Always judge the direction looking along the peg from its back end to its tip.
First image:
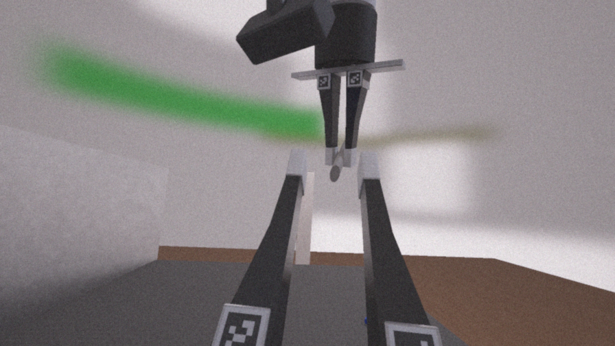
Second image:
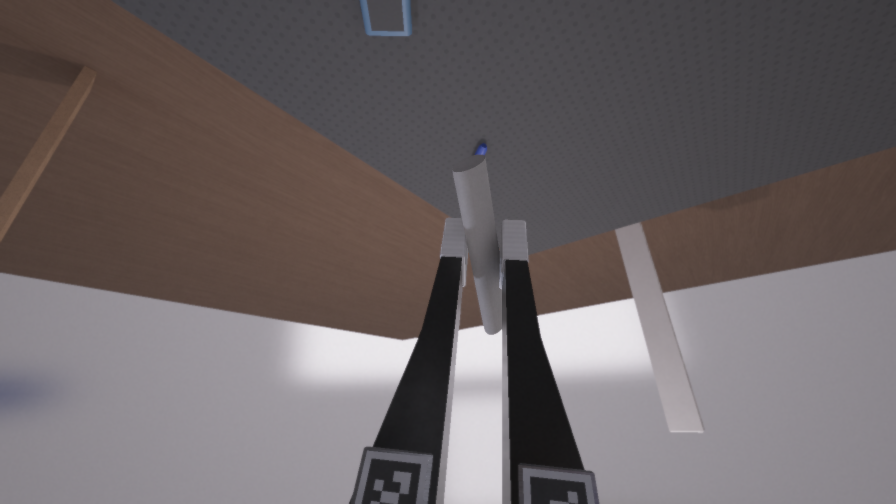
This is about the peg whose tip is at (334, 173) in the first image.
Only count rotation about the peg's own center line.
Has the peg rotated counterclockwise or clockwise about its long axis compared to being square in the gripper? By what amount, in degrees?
15° counterclockwise
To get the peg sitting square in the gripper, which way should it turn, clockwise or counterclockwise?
clockwise
